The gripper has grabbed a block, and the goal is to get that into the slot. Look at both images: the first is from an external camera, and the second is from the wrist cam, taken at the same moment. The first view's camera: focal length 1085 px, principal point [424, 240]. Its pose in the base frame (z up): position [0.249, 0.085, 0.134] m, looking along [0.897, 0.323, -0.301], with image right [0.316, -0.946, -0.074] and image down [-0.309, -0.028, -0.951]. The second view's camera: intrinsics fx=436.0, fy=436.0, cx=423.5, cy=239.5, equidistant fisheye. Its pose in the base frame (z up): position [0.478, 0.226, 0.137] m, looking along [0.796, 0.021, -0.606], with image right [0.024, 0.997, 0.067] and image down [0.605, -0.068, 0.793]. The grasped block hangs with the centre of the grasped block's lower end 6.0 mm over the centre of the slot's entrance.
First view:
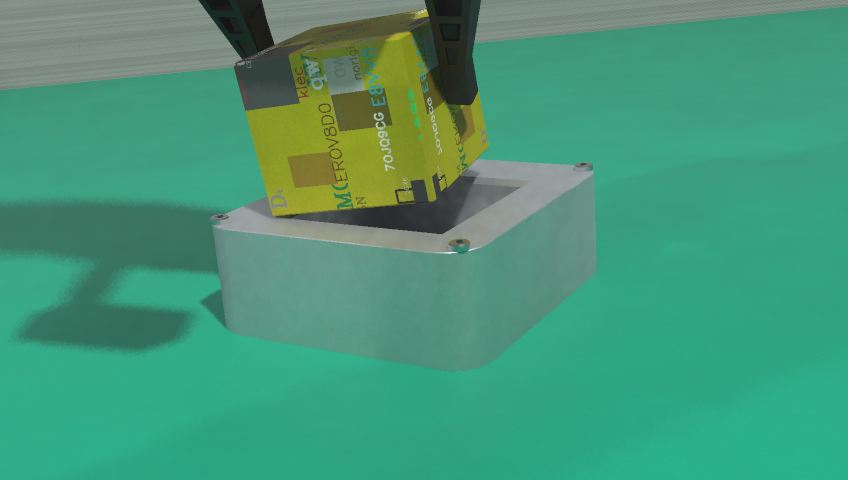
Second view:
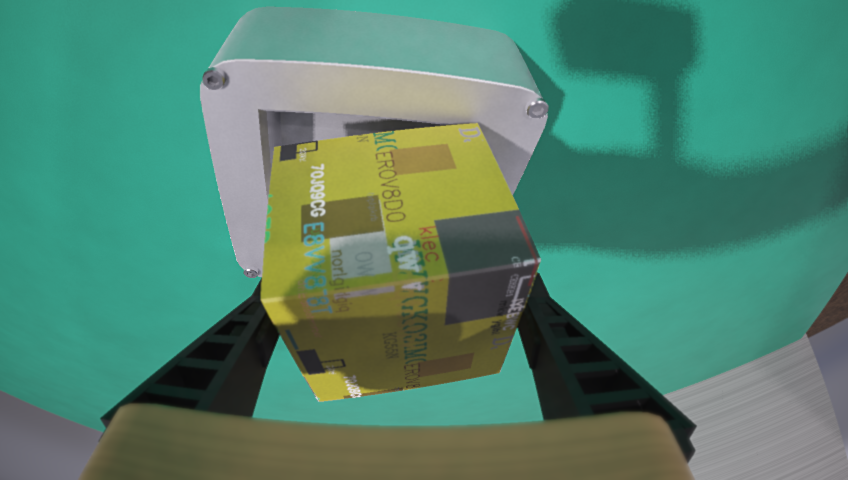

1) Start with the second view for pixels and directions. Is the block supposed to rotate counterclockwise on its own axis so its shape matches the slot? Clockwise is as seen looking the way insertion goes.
No

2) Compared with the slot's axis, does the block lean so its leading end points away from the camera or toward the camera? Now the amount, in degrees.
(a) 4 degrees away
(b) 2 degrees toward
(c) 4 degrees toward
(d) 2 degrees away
a

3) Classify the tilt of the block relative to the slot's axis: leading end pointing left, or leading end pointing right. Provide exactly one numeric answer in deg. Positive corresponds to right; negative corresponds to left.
-6

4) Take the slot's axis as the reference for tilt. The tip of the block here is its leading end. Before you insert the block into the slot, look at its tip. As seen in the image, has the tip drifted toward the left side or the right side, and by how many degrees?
The left side, 6 degrees

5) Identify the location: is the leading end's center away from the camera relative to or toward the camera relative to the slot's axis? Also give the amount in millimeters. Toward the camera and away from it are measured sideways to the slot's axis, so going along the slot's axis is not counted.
Toward, 1 mm

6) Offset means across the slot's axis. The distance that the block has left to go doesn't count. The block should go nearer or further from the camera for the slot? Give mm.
Further, 1 mm.

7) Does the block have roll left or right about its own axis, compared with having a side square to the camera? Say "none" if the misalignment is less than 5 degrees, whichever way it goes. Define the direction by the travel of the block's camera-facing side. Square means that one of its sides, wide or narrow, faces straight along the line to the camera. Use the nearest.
none

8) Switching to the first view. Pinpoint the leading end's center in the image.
[385, 181]

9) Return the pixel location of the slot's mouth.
[406, 198]

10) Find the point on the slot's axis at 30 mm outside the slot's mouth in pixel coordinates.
[399, 111]

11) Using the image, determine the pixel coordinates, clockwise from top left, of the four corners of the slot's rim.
[282, 215], [379, 171], [524, 181], [439, 231]

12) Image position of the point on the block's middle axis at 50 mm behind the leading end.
[352, 35]

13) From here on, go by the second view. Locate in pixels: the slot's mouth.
[360, 193]

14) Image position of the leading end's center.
[382, 205]

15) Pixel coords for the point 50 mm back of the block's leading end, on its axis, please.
[407, 344]

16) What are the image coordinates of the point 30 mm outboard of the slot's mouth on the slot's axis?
[358, 269]

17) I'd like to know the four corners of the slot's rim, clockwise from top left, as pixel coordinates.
[265, 115], [471, 131], [431, 251], [278, 242]

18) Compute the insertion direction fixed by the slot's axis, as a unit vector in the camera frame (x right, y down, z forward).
[-0.07, -0.79, 0.61]

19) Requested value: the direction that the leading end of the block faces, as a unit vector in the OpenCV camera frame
[-0.18, -0.74, 0.64]

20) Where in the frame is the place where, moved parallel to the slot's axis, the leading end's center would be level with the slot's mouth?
[382, 191]

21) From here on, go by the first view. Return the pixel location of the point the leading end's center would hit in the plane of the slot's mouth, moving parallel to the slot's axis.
[386, 198]

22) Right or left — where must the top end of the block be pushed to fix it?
It must be pushed to the right.
